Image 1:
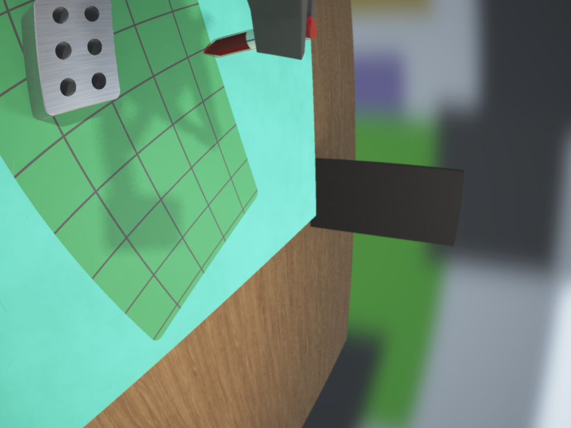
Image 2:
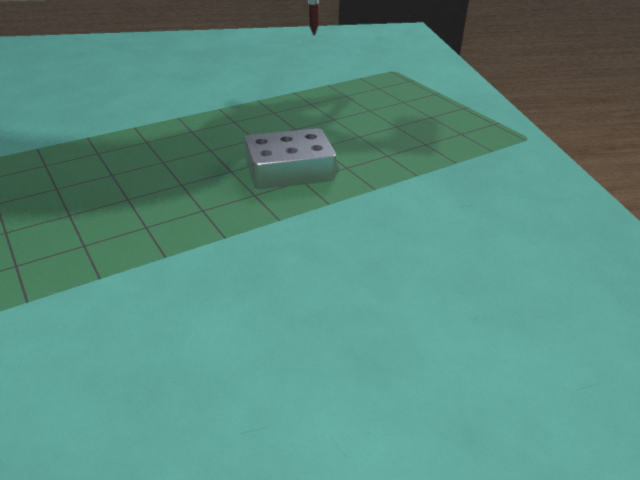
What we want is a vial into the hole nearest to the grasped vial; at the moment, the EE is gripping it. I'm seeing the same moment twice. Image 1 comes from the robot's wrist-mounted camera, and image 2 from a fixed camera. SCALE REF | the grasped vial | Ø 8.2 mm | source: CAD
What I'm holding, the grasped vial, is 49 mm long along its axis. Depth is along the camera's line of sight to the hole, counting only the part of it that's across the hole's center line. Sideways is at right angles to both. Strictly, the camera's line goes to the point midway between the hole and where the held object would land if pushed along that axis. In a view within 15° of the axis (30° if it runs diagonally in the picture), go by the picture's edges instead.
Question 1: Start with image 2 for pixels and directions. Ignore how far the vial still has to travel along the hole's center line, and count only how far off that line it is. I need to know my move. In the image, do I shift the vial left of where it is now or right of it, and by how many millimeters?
Left of it, 2 mm
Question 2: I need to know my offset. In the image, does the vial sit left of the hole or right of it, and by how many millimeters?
Right of it, 2 mm
